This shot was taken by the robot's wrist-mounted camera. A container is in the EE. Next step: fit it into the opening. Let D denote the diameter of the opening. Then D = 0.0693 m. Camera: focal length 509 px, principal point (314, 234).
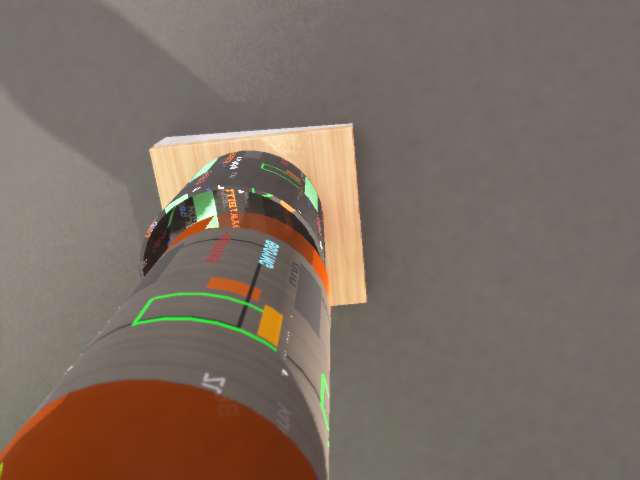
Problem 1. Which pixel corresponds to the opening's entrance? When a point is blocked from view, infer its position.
(233, 275)
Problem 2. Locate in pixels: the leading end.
(245, 291)
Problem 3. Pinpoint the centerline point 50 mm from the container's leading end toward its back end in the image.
(215, 374)
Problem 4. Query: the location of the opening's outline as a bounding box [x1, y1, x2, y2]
[143, 189, 322, 352]
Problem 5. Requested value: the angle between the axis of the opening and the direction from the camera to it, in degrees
26°
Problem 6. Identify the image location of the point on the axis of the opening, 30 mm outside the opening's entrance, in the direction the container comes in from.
(219, 314)
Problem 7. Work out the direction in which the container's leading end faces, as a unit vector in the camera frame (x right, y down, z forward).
[0.04, -0.35, 0.94]
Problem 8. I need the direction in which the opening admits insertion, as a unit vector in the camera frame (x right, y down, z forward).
[0.00, -0.35, 0.94]
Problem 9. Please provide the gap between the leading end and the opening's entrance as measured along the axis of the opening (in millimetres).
13 mm
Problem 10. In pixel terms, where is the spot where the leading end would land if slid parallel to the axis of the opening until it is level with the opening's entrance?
(249, 277)
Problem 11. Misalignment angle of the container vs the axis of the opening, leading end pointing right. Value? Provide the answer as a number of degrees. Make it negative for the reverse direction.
2
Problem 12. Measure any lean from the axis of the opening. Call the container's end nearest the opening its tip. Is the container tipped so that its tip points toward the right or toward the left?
Its tip points toward the right.
